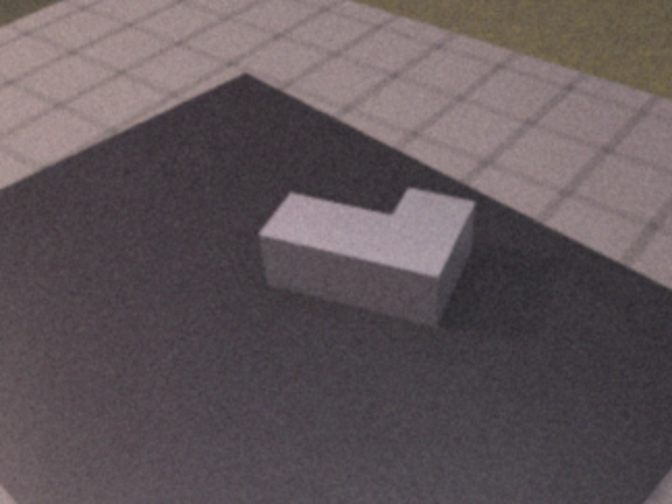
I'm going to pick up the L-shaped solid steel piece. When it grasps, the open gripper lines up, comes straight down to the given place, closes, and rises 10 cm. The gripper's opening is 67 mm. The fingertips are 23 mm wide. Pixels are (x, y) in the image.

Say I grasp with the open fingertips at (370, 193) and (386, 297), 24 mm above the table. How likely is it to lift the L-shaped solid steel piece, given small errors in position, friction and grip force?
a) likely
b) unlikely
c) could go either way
c
